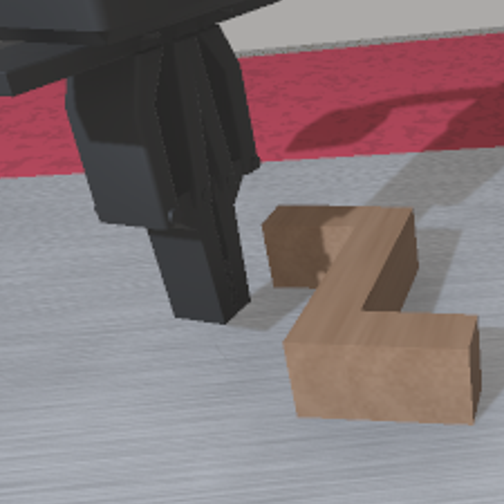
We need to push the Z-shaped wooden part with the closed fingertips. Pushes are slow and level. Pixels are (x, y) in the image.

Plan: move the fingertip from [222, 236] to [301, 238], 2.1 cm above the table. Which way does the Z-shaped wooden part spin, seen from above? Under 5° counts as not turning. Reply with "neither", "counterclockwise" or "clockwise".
clockwise
